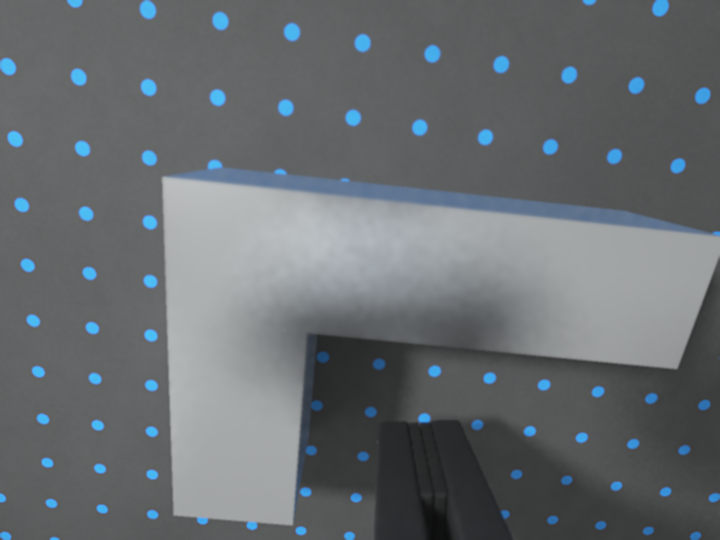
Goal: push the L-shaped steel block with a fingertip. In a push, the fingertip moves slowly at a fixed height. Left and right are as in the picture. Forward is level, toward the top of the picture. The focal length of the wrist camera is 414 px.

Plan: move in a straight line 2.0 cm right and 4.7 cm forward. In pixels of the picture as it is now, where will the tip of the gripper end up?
[542, 242]

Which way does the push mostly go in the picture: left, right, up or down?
up

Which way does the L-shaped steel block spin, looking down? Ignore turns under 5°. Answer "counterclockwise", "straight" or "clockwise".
counterclockwise

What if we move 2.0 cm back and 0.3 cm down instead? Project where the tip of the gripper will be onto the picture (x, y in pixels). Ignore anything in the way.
[413, 521]

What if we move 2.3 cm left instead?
[309, 459]
